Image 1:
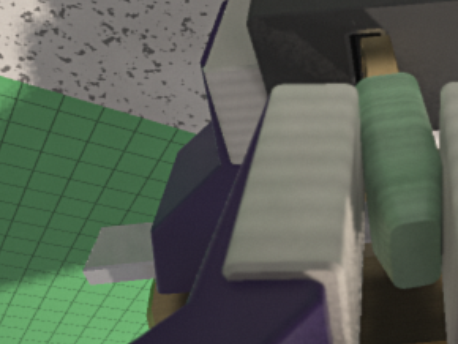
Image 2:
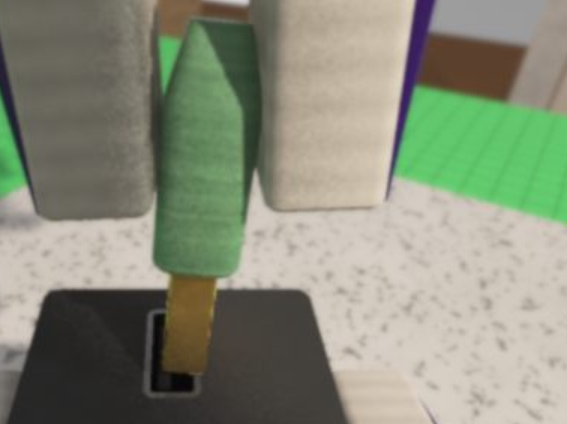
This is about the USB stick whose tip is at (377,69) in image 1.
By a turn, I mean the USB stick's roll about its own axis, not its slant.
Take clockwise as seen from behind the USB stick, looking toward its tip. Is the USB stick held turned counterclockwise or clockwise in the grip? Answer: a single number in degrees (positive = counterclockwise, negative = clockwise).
+2
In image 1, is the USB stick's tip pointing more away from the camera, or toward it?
away
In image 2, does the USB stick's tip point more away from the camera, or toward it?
away
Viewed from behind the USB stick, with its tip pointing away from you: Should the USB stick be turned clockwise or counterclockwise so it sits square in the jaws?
clockwise
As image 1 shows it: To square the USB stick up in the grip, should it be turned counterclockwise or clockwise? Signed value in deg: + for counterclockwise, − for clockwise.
-2
